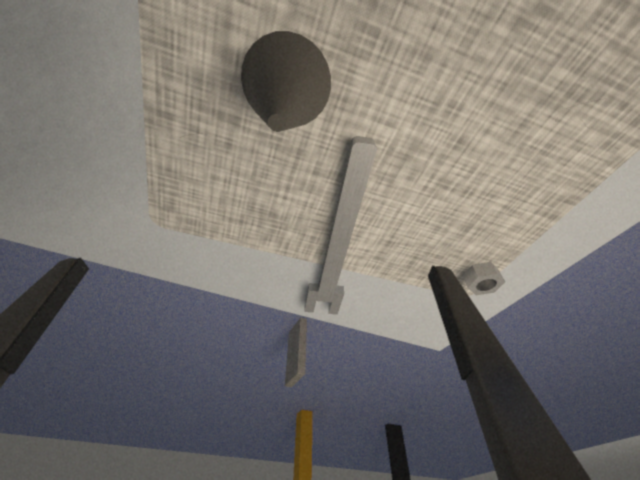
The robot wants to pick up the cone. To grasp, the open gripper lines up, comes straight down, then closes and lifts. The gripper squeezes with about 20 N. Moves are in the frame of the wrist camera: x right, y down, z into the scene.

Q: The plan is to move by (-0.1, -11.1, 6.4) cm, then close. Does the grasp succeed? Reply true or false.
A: false

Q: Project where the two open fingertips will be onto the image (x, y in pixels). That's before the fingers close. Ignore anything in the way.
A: (181, 32) and (383, 40)

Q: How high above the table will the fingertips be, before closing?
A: 3.3 cm

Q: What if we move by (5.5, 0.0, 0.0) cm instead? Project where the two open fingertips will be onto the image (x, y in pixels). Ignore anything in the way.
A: (271, 263) and (610, 270)

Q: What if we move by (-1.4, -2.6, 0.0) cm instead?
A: (39, 173) and (384, 183)

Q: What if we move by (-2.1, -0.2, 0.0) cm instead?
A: (15, 255) and (361, 262)

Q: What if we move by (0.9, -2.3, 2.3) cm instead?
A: (158, 195) and (433, 202)

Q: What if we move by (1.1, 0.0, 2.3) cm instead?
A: (163, 258) and (437, 264)

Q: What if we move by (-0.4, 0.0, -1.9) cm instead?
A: (8, 269) and (442, 278)

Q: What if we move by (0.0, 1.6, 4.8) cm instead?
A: (166, 289) and (392, 294)
